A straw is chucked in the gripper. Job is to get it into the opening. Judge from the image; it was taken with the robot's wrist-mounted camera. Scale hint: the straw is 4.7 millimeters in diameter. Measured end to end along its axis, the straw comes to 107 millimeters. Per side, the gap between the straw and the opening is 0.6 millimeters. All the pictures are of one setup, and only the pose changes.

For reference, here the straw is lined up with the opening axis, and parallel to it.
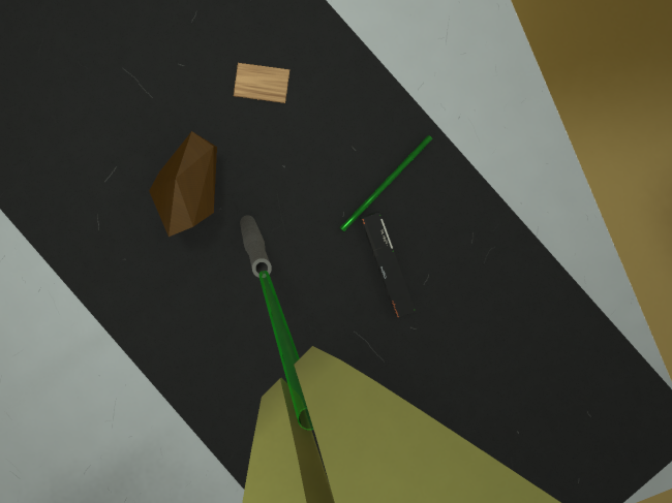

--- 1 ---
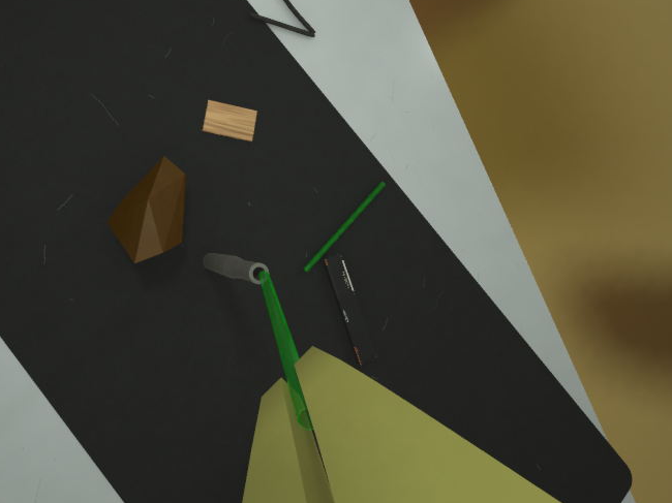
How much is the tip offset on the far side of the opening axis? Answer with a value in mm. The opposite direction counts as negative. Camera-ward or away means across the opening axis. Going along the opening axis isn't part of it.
2.2
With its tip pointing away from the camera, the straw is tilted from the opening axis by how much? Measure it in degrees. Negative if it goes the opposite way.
8
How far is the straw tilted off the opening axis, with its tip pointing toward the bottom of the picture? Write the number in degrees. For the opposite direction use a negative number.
-14

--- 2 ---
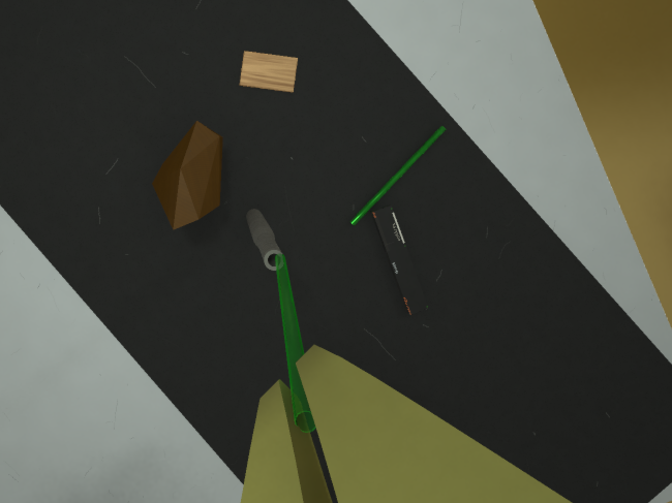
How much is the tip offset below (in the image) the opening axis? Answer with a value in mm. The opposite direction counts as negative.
-1.0
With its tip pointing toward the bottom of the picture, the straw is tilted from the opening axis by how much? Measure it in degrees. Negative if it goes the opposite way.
-5
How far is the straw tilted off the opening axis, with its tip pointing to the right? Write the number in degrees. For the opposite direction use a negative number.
4

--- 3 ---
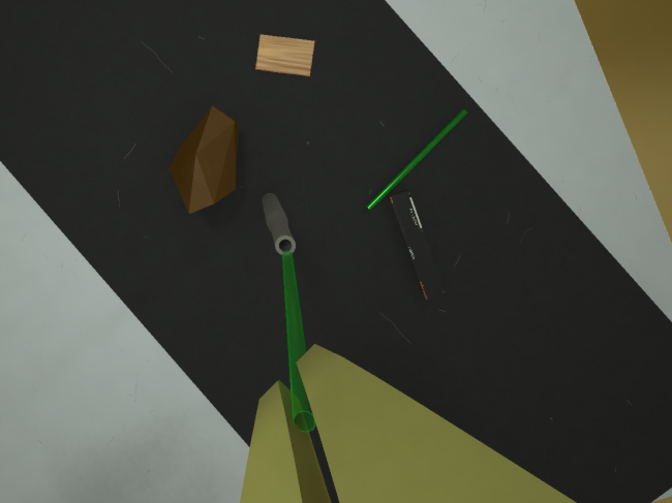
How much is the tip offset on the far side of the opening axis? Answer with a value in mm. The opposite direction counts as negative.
3.4
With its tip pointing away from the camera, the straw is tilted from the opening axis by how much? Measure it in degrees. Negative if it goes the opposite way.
-2
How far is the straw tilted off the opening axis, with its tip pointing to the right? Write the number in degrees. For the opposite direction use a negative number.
4

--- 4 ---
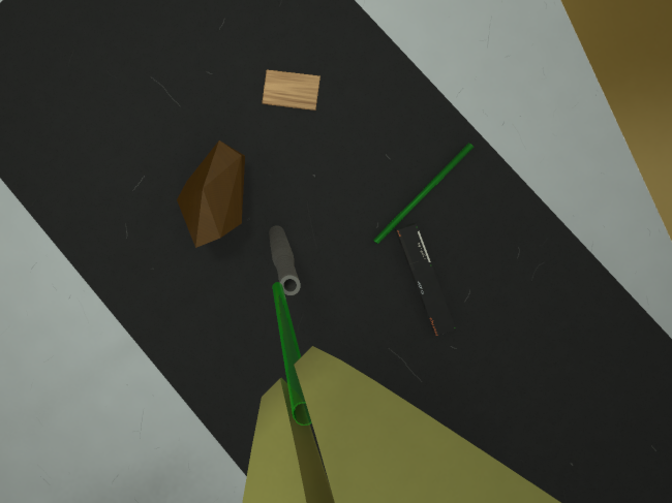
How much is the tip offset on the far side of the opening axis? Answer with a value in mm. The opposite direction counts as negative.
-1.8
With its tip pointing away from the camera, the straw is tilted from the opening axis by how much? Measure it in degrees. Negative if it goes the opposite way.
3
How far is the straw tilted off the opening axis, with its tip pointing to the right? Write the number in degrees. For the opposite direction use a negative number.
-1

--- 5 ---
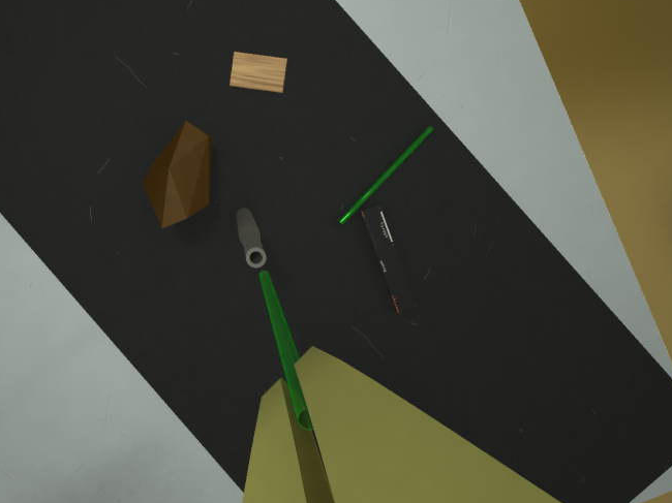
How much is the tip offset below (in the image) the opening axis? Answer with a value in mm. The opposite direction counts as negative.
7.2
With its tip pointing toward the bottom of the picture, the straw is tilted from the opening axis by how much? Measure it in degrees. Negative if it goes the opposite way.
0
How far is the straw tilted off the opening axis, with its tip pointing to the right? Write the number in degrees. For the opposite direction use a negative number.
0

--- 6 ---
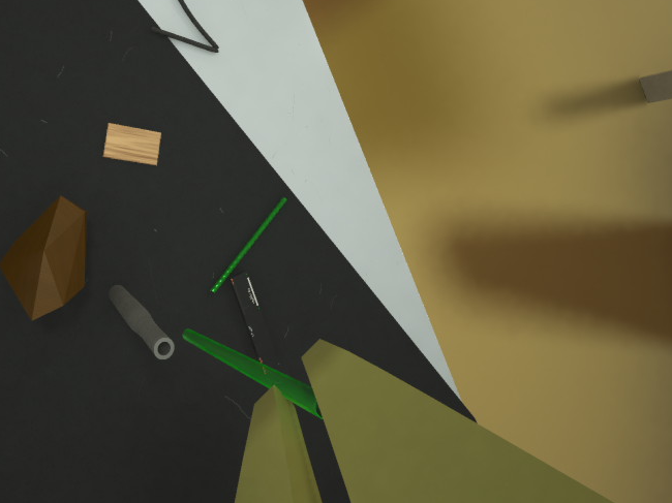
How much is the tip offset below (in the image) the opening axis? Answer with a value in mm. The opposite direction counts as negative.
-8.1
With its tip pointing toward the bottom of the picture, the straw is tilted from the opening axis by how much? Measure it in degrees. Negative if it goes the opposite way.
7
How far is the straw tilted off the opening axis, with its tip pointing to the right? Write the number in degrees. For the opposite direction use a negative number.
2

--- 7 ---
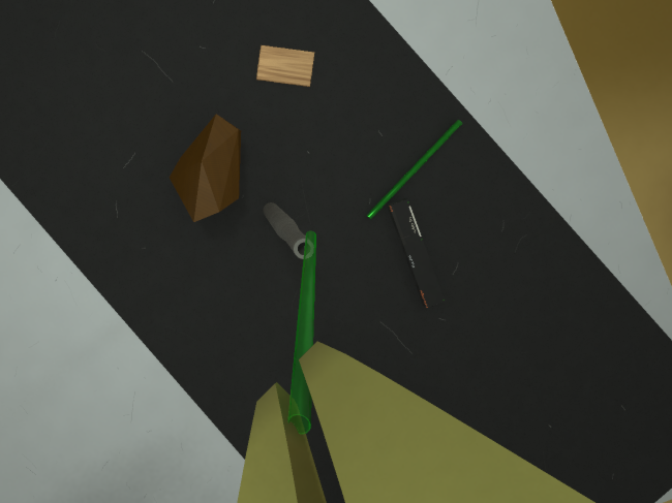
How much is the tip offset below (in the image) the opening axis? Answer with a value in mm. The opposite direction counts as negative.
-7.1
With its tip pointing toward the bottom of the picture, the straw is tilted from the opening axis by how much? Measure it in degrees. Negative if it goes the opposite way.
-11
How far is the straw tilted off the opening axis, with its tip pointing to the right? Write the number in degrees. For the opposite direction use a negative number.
12
